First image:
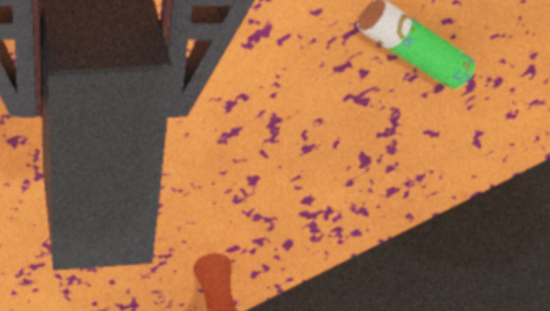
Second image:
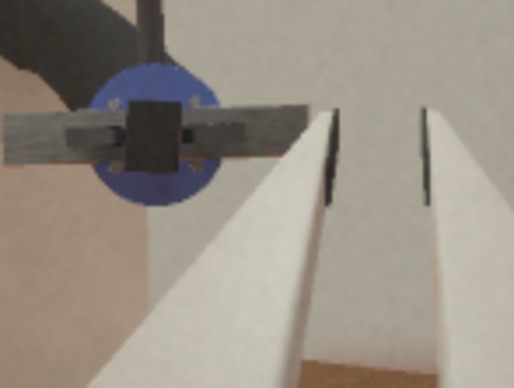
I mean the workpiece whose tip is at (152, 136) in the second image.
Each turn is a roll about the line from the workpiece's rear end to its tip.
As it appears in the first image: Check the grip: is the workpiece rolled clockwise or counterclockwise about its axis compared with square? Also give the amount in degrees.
5 degrees counterclockwise
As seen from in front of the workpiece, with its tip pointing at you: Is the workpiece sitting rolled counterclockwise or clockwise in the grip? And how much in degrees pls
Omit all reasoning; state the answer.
5 degrees clockwise
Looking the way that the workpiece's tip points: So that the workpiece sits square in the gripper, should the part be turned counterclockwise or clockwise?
clockwise
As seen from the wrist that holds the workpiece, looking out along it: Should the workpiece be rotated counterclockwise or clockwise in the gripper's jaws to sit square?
clockwise
